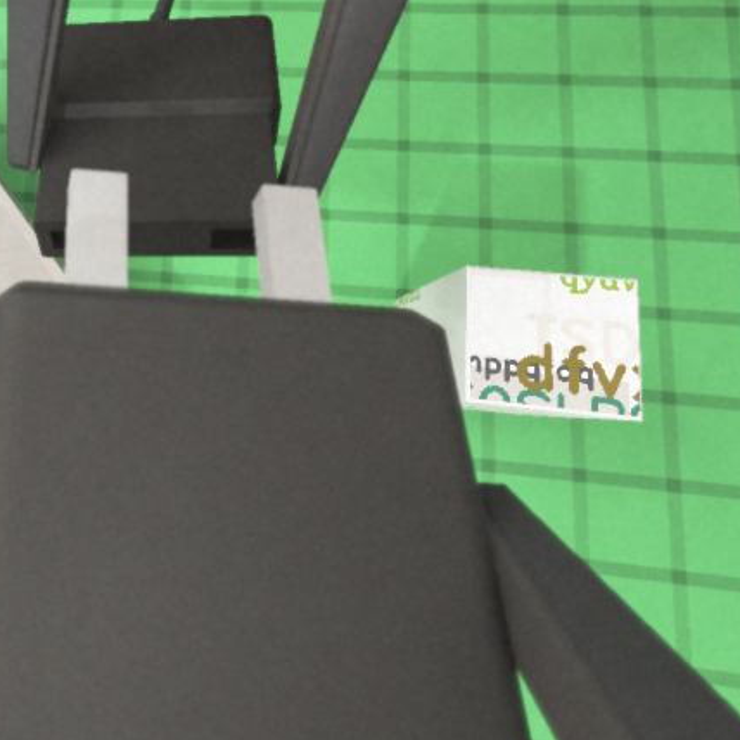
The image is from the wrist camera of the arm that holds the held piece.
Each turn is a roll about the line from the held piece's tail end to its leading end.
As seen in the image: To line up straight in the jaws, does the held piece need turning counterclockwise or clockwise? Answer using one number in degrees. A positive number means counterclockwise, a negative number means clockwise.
13
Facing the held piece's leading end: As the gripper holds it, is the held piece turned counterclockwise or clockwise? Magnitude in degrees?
counterclockwise, 13°
